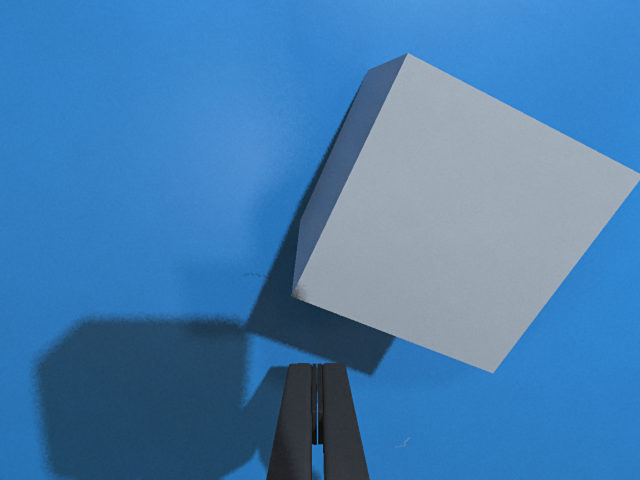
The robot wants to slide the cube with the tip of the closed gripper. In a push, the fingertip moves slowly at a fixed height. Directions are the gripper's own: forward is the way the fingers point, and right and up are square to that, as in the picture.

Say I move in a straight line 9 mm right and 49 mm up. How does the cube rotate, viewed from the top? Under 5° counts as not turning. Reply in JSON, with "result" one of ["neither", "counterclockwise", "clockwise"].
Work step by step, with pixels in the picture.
The push goes from (317, 378) to (365, 167).
In the picture, it goes mostly up.
The center of mass is at (423, 204). Projected to the push's height, it's at (420, 200).
The push's line passes left of the center of mass.
Pushing up, left of the center of mass, turns it clockwise.
Answer: {"result": "clockwise"}
